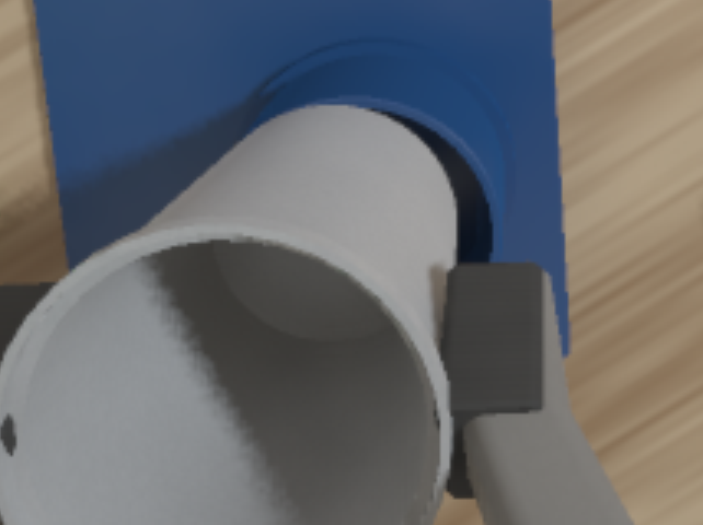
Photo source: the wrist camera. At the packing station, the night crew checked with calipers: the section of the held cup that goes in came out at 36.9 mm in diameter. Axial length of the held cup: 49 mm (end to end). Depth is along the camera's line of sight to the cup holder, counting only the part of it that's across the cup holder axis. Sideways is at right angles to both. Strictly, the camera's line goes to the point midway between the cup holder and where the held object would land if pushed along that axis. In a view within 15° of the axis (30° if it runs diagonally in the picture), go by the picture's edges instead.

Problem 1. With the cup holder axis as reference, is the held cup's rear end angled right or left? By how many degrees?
left, 3°
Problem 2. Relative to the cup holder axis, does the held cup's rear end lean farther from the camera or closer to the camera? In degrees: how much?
closer, 2°
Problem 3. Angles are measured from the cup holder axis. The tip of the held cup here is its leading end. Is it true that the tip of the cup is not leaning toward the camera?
Yes
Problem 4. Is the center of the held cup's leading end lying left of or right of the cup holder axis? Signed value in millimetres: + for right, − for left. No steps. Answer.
-3.7
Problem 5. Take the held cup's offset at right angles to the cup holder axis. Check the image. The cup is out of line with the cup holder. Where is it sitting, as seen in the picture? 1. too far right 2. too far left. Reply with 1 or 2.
2
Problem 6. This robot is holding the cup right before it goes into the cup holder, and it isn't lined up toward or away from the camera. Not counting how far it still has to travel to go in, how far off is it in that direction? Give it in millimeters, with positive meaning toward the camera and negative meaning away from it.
+1.8 mm
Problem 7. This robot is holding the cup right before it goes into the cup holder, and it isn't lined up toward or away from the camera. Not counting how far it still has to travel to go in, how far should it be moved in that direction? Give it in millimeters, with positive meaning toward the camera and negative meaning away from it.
-1.8 mm
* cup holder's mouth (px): [354, 239]
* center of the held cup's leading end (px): [332, 225]
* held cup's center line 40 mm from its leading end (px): [249, 388]
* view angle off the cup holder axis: 29°
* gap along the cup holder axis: 1.2 mm
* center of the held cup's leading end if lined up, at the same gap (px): [352, 243]
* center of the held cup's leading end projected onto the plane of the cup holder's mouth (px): [334, 221]
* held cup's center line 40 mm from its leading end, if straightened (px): [262, 404]
